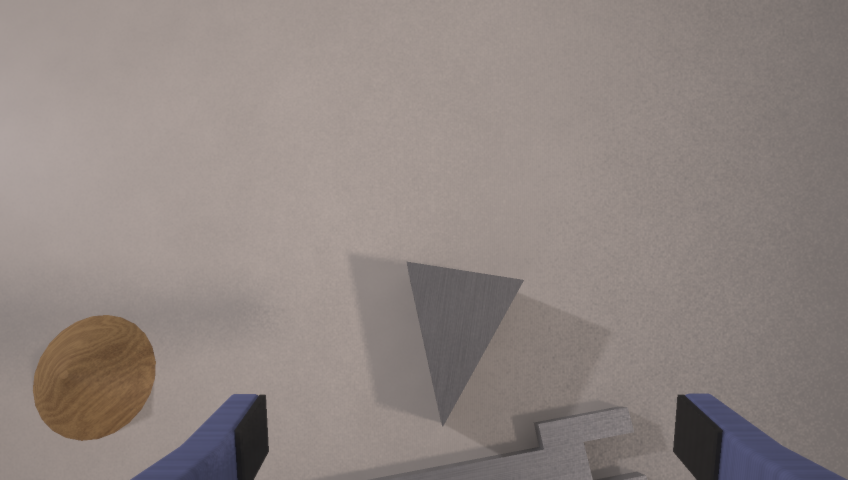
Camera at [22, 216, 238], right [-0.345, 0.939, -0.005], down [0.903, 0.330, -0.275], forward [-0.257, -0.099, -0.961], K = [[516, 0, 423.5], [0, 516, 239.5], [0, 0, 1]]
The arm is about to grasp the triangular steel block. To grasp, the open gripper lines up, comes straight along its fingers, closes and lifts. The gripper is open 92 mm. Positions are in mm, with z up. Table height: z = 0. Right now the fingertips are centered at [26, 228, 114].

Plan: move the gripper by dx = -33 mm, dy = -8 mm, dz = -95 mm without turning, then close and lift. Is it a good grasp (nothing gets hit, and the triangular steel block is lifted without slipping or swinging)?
Yes.

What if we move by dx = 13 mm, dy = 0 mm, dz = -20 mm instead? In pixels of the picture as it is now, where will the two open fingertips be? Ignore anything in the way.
[269, 467] and [628, 467]

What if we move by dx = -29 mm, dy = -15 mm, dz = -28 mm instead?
[291, 300] and [602, 300]

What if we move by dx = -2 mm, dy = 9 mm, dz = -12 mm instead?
[318, 426] and [690, 426]
